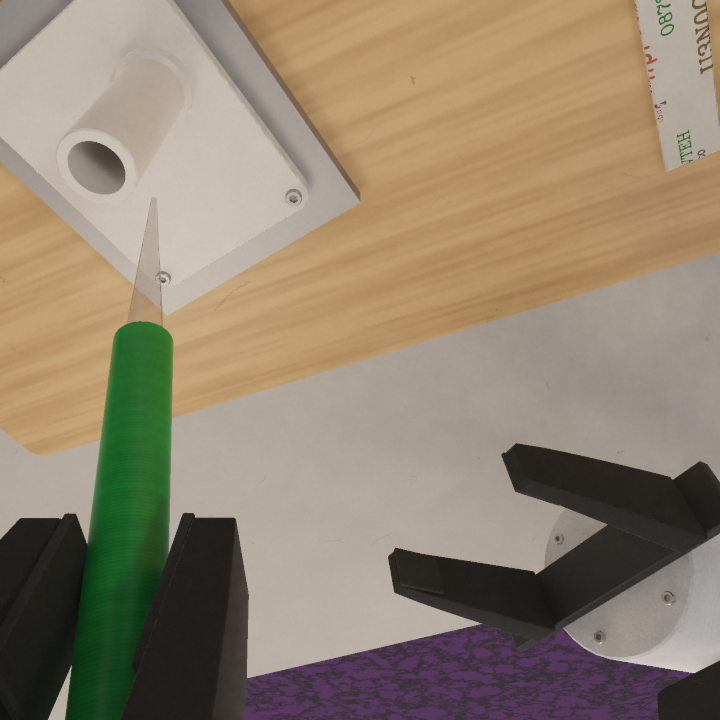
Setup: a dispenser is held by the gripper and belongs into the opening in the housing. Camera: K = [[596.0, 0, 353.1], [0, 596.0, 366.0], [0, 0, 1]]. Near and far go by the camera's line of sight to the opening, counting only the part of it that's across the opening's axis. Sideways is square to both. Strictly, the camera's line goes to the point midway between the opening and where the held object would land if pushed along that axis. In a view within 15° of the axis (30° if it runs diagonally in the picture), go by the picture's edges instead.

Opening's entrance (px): [96, 168]
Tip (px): [154, 199]
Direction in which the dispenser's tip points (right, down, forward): [-0.20, -0.69, 0.69]
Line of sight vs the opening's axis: 33 degrees
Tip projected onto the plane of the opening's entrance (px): [155, 196]
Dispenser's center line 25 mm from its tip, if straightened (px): [124, 255]
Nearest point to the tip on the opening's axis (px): [94, 171]
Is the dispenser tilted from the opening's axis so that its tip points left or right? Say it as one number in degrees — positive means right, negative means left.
-10
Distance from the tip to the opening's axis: 14 mm
